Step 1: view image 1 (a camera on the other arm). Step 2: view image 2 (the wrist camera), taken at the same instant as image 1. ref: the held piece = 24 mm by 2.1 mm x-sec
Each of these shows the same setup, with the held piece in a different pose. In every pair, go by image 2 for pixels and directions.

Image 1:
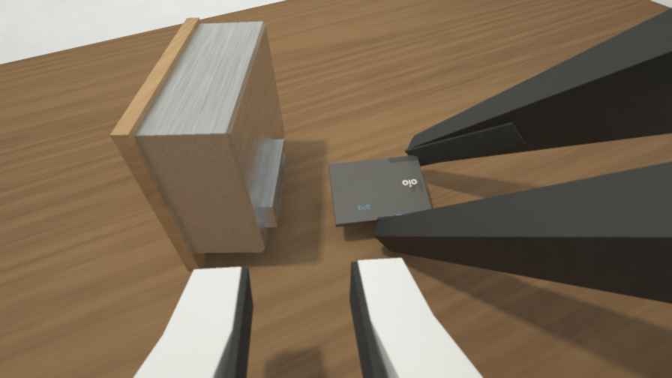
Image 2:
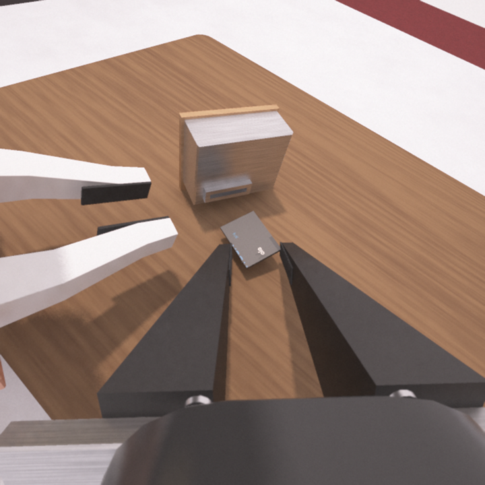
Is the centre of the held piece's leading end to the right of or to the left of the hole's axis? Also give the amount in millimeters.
Left, 3.2 mm
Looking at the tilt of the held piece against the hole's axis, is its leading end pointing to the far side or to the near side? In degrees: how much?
Near side, 3 degrees
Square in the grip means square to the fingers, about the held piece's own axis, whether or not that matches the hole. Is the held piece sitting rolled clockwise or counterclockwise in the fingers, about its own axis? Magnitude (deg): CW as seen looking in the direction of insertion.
0 degrees
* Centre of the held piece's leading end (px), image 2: (237, 219)
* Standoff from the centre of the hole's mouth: 16.5 mm

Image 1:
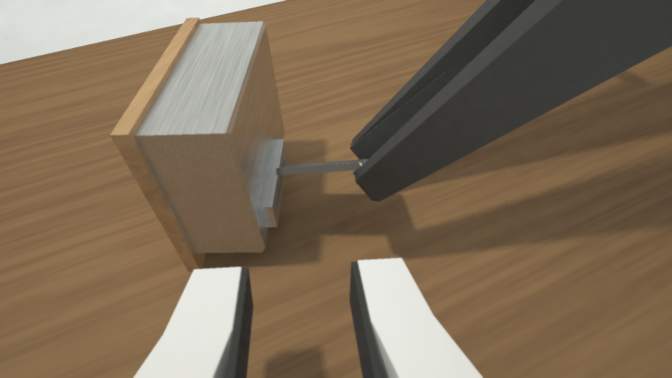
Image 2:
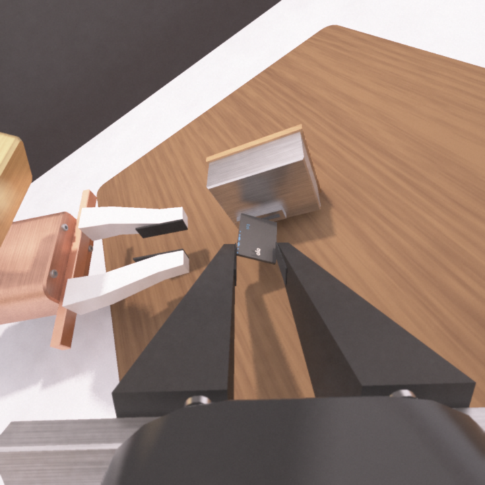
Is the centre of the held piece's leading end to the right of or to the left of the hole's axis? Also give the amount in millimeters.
Left, 1.6 mm
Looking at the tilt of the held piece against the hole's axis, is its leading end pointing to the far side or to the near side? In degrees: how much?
Far side, 4 degrees
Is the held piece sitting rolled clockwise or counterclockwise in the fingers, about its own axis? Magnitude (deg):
Clockwise, 17 degrees
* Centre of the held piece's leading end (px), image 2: (258, 218)
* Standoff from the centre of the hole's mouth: 2.6 mm

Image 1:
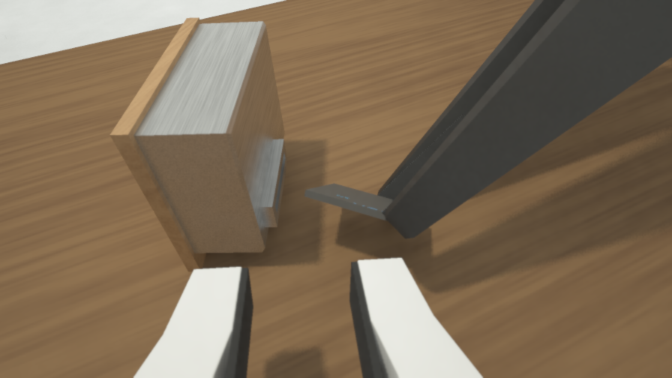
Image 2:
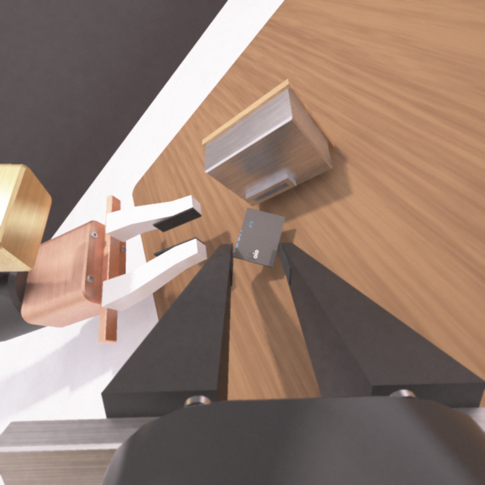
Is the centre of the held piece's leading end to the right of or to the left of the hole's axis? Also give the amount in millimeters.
Left, 3.5 mm
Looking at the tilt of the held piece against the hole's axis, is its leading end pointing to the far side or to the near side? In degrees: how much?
Near side, 12 degrees
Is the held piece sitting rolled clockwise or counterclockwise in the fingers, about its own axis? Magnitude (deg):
Counterclockwise, 2 degrees
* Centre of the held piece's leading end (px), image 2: (266, 212)
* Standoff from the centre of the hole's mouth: 13.2 mm

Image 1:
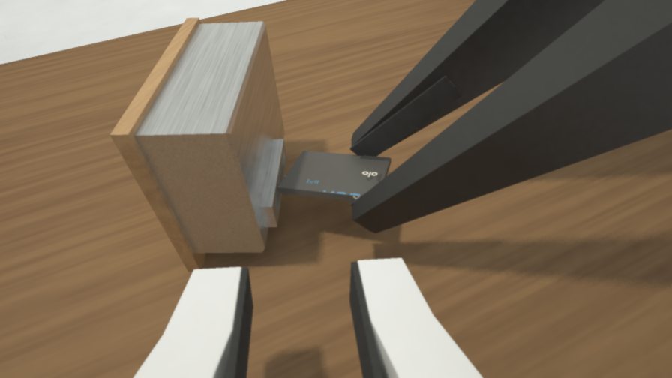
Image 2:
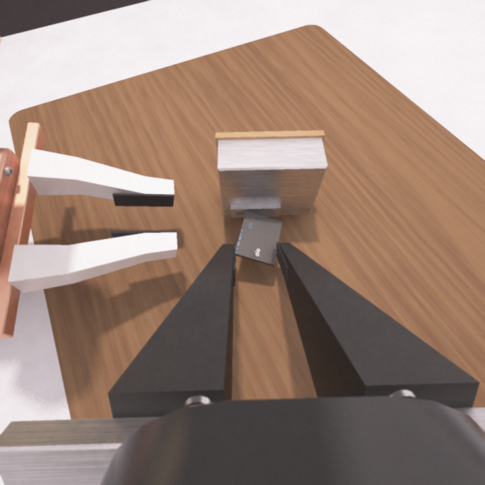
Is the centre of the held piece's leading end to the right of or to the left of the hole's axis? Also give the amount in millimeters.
Right, 5.2 mm
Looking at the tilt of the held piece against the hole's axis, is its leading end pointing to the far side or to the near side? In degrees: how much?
Far side, 5 degrees
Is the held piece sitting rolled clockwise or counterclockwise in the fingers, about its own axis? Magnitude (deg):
Clockwise, 12 degrees
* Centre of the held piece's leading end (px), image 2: (263, 217)
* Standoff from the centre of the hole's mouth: 3.0 mm
